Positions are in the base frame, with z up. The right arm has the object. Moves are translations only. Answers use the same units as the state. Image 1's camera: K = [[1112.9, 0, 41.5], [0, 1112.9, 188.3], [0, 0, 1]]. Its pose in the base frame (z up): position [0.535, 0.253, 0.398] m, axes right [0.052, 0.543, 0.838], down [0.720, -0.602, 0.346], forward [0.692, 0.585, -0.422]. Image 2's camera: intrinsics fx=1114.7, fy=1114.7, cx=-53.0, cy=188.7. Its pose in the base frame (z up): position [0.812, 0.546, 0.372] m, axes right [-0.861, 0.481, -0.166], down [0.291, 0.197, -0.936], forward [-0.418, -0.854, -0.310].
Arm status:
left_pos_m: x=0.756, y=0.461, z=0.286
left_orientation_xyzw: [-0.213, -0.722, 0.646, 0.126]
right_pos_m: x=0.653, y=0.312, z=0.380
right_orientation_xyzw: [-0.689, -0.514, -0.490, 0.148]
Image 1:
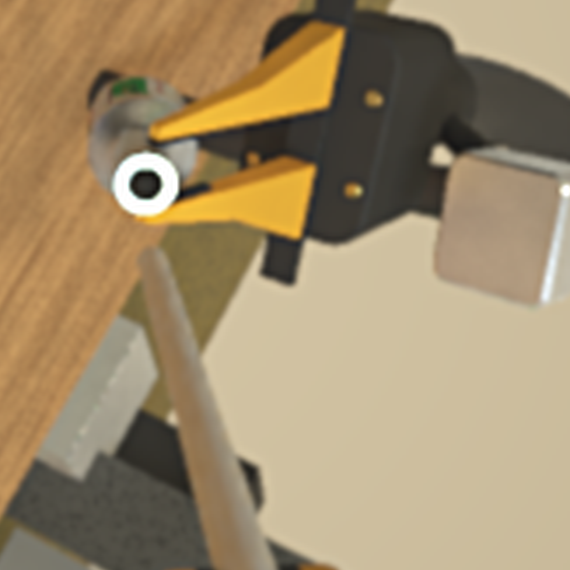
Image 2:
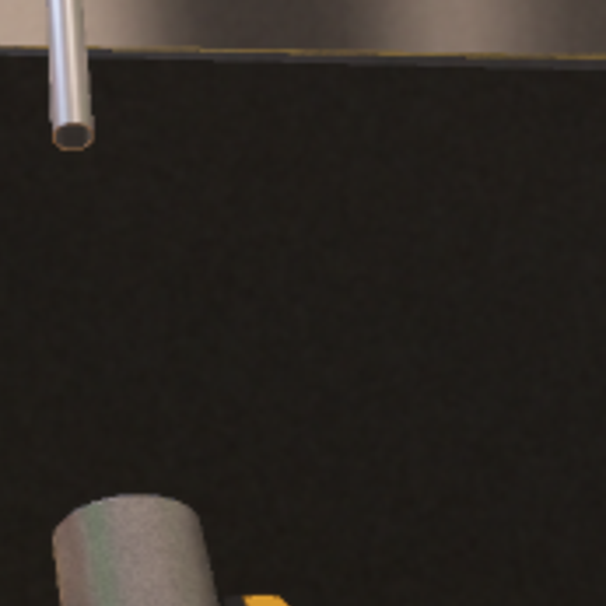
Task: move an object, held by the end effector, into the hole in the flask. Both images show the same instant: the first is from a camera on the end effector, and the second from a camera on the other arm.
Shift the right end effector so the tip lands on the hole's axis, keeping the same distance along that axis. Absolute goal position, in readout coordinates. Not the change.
x=0.656, y=0.311, z=0.382
